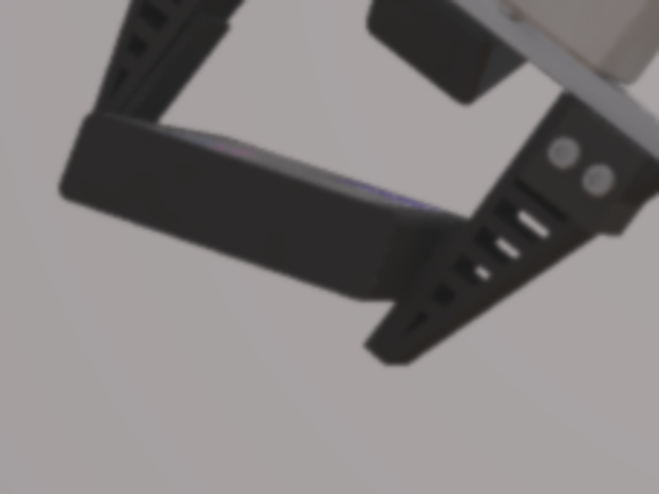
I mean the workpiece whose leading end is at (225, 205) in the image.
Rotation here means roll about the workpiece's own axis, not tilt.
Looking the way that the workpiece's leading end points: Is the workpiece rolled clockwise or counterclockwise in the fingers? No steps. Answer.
clockwise
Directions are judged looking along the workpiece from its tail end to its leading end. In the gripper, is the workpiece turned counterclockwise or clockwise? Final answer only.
clockwise
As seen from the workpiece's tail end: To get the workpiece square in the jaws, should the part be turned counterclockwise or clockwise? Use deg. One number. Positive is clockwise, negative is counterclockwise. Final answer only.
-19
